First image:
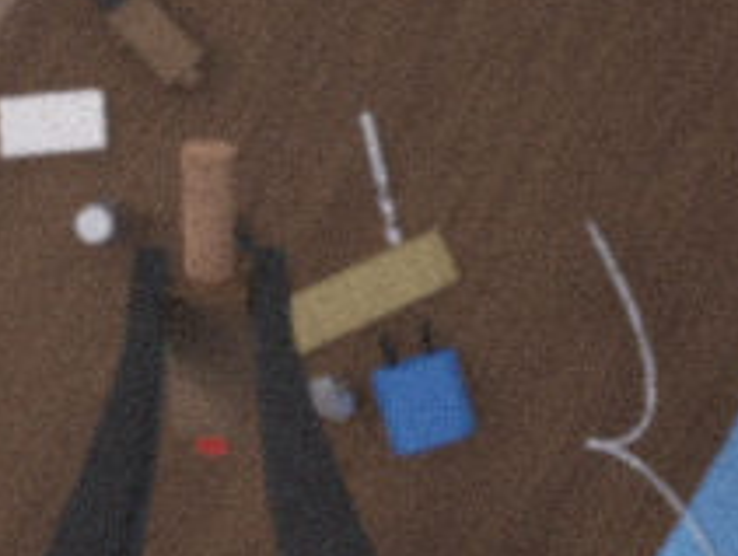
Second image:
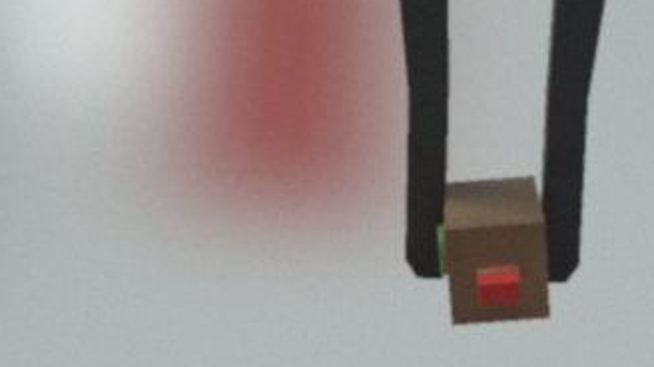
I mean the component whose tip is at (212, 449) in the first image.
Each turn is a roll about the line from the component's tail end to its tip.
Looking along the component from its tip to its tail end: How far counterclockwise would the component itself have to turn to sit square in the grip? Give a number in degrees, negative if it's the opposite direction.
-6
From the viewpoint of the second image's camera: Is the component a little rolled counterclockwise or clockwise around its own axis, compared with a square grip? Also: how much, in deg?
6° counterclockwise
